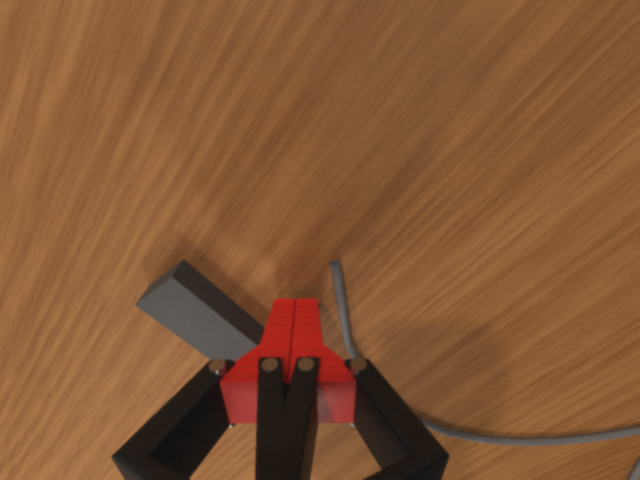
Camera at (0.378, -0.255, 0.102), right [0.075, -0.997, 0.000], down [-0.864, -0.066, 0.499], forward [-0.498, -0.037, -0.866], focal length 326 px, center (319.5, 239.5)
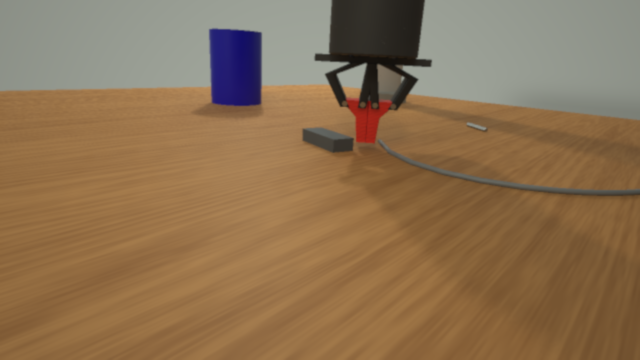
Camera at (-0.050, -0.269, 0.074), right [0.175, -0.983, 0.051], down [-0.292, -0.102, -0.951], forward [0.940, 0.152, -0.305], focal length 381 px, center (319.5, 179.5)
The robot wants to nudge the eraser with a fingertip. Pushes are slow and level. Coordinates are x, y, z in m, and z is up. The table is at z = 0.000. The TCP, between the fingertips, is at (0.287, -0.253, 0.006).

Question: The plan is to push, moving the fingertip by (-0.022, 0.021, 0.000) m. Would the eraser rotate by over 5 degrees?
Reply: Yes

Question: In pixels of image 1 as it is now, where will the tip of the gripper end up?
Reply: (246, 354)

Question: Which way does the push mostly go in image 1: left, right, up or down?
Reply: left
